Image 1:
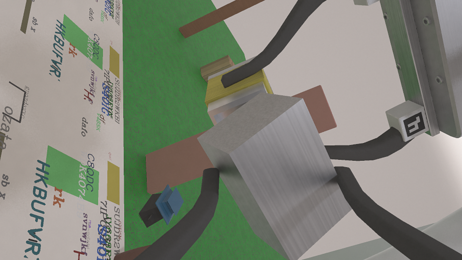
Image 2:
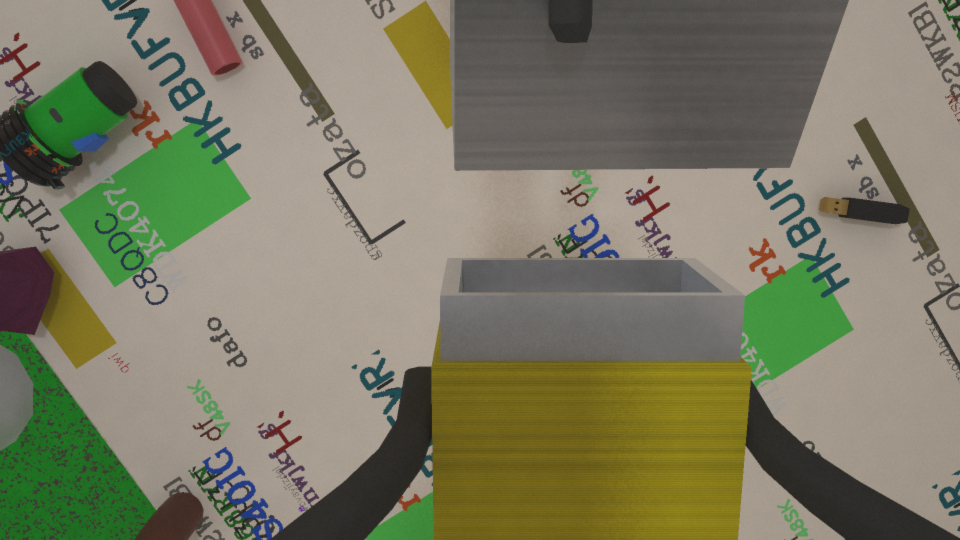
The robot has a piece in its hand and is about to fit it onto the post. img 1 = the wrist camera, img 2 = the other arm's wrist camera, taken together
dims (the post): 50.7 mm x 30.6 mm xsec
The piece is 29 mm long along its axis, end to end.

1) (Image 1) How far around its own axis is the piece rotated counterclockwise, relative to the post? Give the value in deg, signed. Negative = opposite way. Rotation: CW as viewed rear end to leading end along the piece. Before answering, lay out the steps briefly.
Across its leading end, its midline runs from [227, 188] to [285, 142]
Matched to the post, that would run from [226, 187] to [286, 144]
So it's rolled about 3° counterclockwise
=> +3

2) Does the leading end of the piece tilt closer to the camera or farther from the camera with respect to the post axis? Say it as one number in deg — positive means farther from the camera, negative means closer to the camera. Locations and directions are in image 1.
+10

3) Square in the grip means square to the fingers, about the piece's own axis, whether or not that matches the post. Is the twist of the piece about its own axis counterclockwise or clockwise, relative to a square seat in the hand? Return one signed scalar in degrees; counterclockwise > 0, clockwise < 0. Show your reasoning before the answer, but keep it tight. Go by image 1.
Across its leading end, its midline runs from [227, 188] to [285, 142]
Square in the fingers, that would run from [222, 170] to [289, 160]
So it's rolled about 30° counterclockwise
=> +30

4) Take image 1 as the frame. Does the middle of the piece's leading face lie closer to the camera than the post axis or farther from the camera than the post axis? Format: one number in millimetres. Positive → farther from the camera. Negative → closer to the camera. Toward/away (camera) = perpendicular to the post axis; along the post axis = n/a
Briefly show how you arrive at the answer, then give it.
Image 1: leading end at [257, 165], post at [255, 142]
Image 2: leading end at [605, 114], post at [580, 274]
Let g be the gap along the axis, d the offset away from image 1's camera, and s the offset to the right in image 1
s ≈ -0.5 mm
In image 1 it looks 10.0 mm out along the axis: 0.45 g + 0.89 d = 10.0
In image 2 it looks 28.4 mm out along the axis: 0.98 g + 0.03 d - 0.22 s = 28.4
Solving: g = 29.0 mm, d = -3.4 mm
=> -3.4

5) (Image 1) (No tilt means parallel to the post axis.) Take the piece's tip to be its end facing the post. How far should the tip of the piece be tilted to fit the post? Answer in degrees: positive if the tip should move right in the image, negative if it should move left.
+28°

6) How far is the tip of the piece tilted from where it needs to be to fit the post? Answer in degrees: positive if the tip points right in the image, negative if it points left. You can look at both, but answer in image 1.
-28°

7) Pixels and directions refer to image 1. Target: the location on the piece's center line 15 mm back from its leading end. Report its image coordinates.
[276, 174]

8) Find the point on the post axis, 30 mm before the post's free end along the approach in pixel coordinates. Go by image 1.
[259, 172]

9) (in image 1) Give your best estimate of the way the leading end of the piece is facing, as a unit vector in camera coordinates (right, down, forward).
[-0.45, -0.16, 0.88]

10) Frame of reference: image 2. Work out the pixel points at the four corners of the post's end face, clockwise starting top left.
[447, 258], [695, 258], [745, 295], [439, 295]

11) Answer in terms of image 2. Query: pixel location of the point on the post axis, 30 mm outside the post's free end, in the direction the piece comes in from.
[585, 109]

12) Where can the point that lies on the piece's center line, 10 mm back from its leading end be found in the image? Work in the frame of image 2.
[613, 62]

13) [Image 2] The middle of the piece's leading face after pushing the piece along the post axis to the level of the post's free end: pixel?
[600, 275]

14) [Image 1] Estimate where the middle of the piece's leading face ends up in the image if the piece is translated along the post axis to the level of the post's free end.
[253, 136]
